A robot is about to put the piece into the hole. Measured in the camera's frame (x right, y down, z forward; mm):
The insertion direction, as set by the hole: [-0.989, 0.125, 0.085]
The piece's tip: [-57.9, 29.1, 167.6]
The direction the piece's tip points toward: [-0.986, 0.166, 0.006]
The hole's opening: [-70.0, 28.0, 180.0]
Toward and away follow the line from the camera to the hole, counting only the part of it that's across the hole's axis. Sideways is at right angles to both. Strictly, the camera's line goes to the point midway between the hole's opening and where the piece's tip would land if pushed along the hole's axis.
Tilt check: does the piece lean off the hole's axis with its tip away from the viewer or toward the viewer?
Toward

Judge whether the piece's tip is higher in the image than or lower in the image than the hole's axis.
Lower

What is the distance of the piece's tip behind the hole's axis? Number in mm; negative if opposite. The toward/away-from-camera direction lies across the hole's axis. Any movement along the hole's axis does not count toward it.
-11.0

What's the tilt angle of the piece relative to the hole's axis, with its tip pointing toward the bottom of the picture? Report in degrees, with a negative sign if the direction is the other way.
+3
